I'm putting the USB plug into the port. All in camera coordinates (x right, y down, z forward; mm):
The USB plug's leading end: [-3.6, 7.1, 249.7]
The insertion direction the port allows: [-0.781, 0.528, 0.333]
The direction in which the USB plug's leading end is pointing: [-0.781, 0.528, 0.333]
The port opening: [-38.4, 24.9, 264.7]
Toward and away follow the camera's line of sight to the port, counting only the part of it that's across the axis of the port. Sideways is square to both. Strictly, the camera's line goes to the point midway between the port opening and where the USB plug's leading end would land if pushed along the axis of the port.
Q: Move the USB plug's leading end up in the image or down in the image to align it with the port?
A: Up
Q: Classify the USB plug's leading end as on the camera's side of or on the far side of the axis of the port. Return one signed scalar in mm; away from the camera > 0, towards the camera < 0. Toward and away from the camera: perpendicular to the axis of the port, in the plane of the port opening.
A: -1
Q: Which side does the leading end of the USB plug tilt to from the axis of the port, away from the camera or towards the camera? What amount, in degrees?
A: 0 degrees
